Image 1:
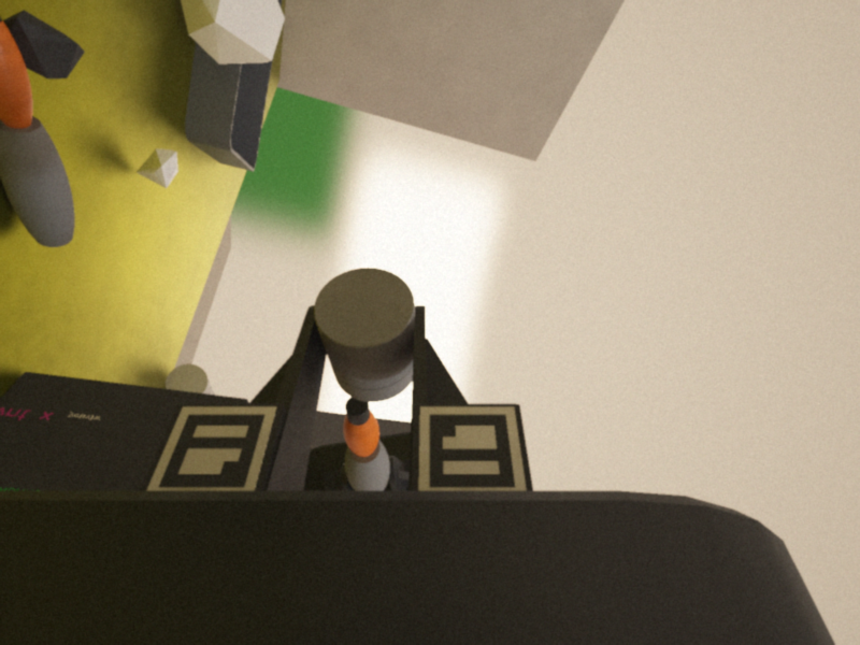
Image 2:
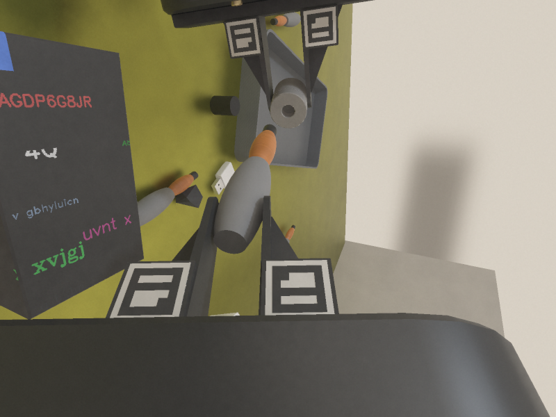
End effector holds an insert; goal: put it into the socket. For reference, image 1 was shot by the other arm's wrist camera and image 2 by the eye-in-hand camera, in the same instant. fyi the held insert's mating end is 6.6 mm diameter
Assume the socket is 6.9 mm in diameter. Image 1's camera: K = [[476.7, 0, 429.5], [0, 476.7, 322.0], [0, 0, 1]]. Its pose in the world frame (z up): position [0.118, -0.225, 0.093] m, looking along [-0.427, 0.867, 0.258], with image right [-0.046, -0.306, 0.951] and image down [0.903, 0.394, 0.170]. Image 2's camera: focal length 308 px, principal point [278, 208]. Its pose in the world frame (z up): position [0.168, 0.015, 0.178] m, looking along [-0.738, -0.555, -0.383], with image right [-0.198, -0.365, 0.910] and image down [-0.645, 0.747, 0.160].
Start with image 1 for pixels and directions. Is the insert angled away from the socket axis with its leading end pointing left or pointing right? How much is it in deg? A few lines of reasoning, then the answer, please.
Leading end at [356, 405]
50 mm back along its center line: [367, 464]
If it were straight, that would be at [374, 463]
The difference has a component of 6.8 px left
At about 2.8 px/mm, that's 6.8 / 2.8 = 2.4 mm
Its rear end leans asin(2.4 / 50) = 3° that way, so its leading end points right
Final answer: right, 3°
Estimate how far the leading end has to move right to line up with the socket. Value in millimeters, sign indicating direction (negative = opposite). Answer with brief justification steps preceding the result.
Leading end at [356, 405], socket at [375, 364]
Gap along the axis ≈ 21.9 mm
Pushed straight in, it lands at [345, 366]
Its miss has a component of 29.9 px left
Scale that way ≈ 4.23 px/mm
Offset = 29.9 / 4.23 = 7.1 mm
Final answer: 7.1
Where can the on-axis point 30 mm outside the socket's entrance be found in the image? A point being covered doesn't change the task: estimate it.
[385, 415]
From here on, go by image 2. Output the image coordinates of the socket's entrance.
[288, 111]
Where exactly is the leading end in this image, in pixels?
[270, 130]
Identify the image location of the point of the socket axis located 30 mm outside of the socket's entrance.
[283, 137]
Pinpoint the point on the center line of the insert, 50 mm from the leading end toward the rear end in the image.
[247, 192]
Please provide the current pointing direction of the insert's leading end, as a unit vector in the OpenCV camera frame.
[0.14, -0.64, 0.75]
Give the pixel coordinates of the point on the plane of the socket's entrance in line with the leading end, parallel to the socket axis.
[274, 111]
